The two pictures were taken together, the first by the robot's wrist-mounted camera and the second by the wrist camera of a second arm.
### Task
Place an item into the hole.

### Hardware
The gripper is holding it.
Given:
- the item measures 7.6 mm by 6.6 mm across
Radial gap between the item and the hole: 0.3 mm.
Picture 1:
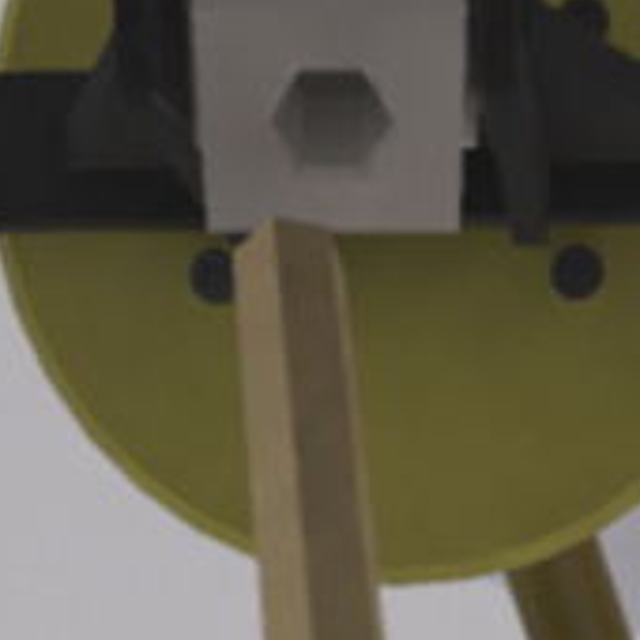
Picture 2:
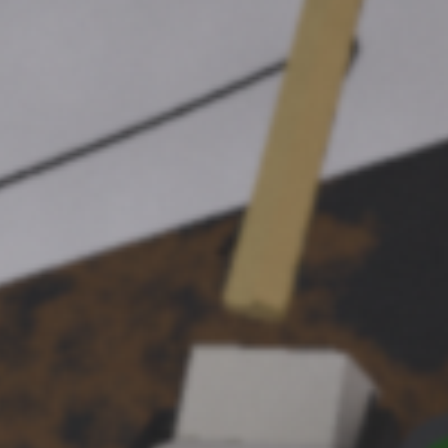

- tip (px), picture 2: [254, 311]
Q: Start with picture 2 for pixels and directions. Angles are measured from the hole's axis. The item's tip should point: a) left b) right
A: b
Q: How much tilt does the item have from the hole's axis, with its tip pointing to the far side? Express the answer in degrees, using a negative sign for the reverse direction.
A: 4
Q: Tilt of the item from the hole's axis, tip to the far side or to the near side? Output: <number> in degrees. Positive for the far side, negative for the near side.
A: 4
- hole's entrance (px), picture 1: [331, 124]
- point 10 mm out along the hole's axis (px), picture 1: [329, 217]
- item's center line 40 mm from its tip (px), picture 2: [333, 4]
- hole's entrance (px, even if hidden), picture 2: [290, 370]
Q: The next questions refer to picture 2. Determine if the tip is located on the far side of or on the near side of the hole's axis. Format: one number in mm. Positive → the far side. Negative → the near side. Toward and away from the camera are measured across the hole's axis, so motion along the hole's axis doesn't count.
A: -5
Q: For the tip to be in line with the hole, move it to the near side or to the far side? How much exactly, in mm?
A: far side, 5 mm
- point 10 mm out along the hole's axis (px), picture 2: [304, 289]
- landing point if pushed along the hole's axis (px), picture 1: [289, 215]
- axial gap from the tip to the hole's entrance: 5 mm
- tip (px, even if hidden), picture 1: [287, 257]
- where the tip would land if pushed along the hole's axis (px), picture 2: [246, 351]
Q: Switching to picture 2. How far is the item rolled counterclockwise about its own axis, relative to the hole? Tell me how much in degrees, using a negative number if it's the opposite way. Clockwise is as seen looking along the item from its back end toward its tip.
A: -16
